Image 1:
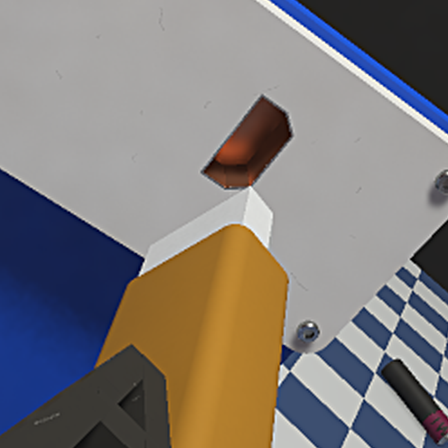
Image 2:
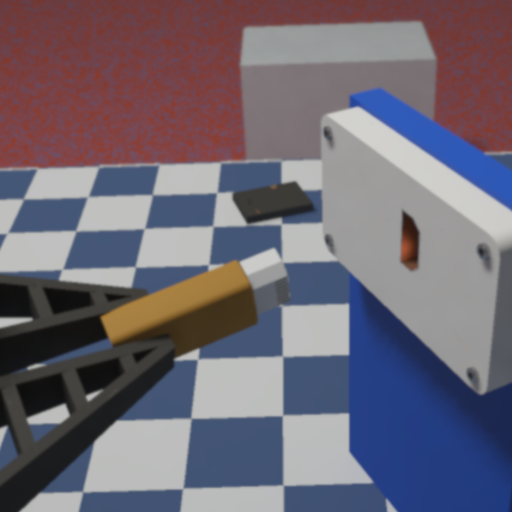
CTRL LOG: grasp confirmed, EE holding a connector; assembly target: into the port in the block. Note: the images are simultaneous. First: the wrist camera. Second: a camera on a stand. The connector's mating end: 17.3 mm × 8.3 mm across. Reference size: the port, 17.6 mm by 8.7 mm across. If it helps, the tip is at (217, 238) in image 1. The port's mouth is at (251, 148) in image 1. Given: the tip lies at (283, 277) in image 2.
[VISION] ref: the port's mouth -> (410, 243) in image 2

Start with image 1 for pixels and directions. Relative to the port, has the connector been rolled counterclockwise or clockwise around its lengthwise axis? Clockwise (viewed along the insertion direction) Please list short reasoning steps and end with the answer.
Across its tip, its midline runs from (199, 215) to (236, 259)
Matched to the port, that would run from (193, 220) to (242, 255)
So it's rolled about 16° clockwise
=> Clockwise
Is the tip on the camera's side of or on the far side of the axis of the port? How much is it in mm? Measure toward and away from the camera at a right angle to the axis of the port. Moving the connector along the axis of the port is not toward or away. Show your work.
Image 1: tip at (217, 238), port at (251, 148)
Image 2: tip at (283, 277), port at (410, 243)
Let g be the gap along the axis, d the offset away from image 1's camera, and s the offset to the right in image 1
s ≈ -6.9 mm
In image 1 it looks 11.1 mm out along the axis: 0.37 g + 0.93 d + 0.06 s = 11.1
In image 2 it looks 36.2 mm out along the axis: 0.88 g - 0.05 d - 0.48 s = 36.2
Solving: g = 37.2 mm, d = -2.4 mm
=> 2.4 mm to the camera's side
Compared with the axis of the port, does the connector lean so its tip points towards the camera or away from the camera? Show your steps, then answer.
Tip at (217, 238)
30 mm back along its center line: (178, 393)
If it were straight, that would be at (226, 376)
The difference has a component of 14.4 px away from the camera
At about 7.95 px/mm, that's 14.4 / 7.95 = 1.8 mm
Its rear end leans asin(1.8 / 30) = 3° that way, so its tip points towards the camera
=> Towards
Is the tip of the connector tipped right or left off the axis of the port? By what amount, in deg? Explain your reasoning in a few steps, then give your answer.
Tip at (217, 238)
30 mm back along its center line: (178, 393)
If it were straight, that would be at (226, 376)
The difference has a component of 51.4 px left
At about 9.76 px/mm, that's 51.4 / 9.76 = 5.3 mm
Its rear end leans asin(5.3 / 30) = 10° that way, so its tip points right
=> 10 degrees right
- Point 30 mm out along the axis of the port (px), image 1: (265, 224)
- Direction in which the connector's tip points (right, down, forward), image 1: [0.17, -0.48, 0.86]
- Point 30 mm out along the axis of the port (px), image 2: (318, 273)
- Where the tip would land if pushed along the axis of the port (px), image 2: (396, 240)
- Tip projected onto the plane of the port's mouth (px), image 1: (211, 139)
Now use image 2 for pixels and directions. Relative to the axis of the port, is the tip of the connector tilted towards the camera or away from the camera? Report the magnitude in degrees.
10 degrees towards
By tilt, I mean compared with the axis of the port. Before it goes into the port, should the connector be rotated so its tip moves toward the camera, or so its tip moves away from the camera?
It should be rotated so its tip moves away from the camera.
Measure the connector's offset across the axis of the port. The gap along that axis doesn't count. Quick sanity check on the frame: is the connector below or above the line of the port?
Above
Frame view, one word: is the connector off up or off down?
up
